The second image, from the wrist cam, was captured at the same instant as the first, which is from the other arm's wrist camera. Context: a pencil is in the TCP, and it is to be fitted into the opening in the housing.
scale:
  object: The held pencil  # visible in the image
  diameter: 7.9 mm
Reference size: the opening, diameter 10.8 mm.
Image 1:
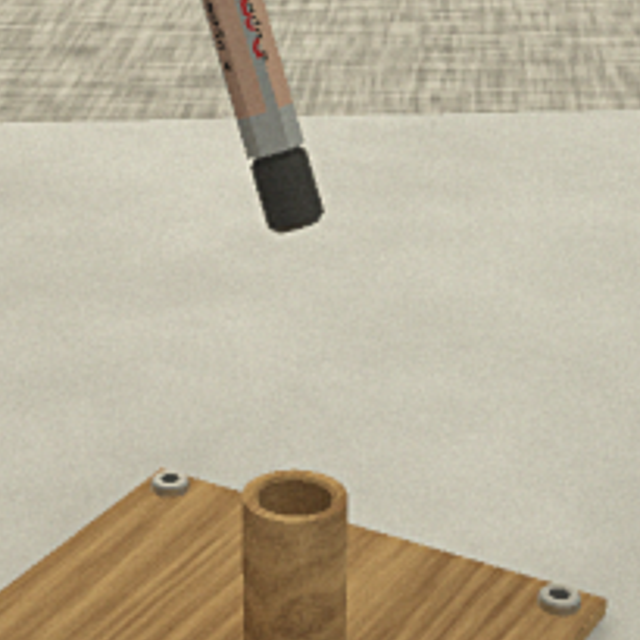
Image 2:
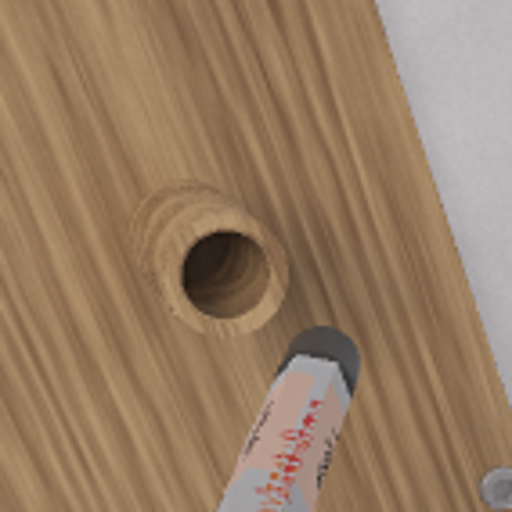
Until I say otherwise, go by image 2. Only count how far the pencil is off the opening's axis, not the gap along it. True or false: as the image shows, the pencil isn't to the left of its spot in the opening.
True
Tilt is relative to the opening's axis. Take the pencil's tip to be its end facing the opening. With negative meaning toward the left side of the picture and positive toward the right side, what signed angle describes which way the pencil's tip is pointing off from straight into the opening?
+22°
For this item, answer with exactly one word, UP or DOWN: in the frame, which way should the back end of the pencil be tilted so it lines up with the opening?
UP
